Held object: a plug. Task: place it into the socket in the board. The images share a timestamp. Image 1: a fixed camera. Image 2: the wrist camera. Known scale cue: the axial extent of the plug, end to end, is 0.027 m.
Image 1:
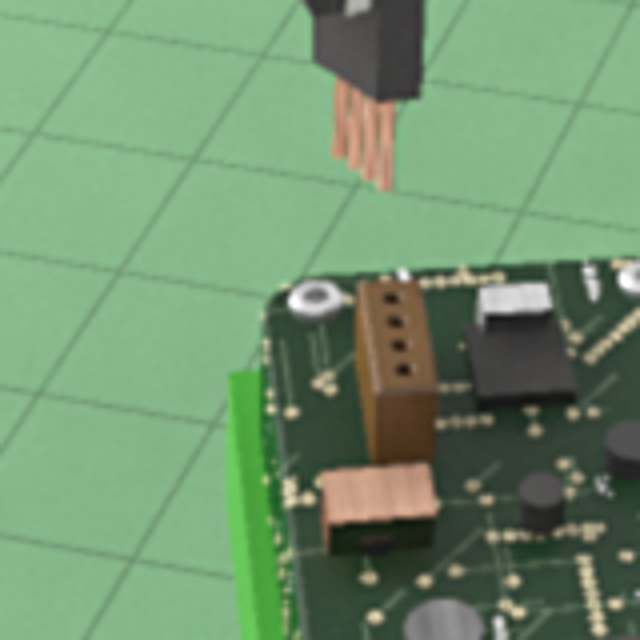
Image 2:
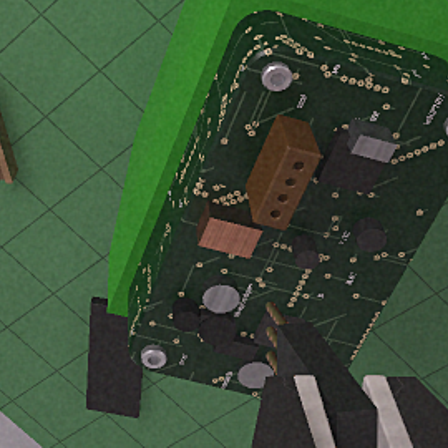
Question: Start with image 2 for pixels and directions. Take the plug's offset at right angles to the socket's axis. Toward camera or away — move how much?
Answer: 3.1 mm toward the camera.
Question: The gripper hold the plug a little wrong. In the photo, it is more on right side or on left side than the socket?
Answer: Left side
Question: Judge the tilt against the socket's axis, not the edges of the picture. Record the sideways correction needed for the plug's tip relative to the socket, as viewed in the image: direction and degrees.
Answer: Right, 13°
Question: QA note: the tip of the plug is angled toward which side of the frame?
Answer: Left
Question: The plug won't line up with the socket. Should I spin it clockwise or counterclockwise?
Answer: Spin it 16° clockwise.
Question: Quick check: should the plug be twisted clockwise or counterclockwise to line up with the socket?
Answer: clockwise
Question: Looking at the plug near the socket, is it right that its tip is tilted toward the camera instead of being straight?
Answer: No
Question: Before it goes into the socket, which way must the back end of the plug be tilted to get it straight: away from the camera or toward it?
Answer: The back end must be tilted 18° away from the camera.
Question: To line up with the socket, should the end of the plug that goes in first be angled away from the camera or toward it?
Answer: toward
